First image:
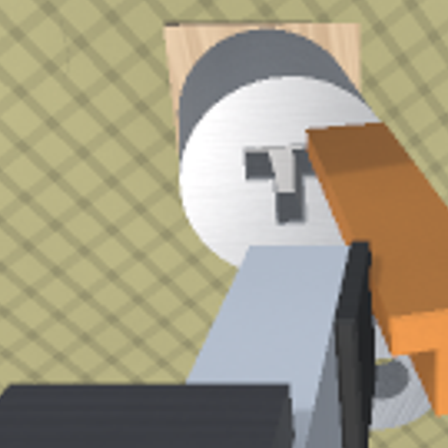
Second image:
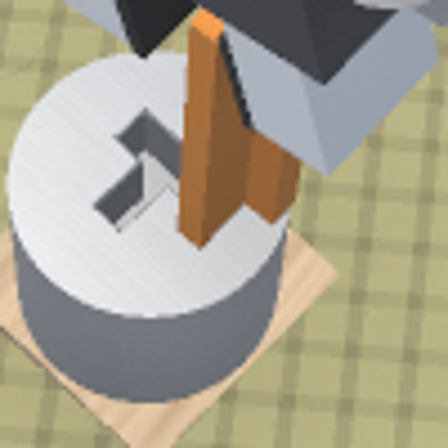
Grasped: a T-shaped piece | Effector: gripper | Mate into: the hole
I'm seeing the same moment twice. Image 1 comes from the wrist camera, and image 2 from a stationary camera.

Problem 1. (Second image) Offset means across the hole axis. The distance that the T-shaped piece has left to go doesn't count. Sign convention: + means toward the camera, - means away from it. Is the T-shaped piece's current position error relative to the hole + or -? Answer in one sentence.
The error is +.
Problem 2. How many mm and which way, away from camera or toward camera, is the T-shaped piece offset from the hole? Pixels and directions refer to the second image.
3.8 mm toward the camera.
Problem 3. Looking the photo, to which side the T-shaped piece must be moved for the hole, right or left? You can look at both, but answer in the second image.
Left
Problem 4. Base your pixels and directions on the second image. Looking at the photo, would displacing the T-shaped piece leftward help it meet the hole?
Yes
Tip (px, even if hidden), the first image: x=347, y=161
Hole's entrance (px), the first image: x=289, y=185
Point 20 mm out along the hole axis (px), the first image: x=304, y=229
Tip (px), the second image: x=223, y=205
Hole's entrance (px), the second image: x=145, y=181
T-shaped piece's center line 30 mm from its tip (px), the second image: x=231, y=123
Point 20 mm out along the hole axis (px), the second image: x=146, y=128
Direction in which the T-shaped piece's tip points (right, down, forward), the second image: [-0.09, 0.46, 0.88]
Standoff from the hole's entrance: 0.14 cm
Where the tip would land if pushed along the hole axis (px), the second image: x=222, y=209
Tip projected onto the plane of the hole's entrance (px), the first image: x=346, y=159
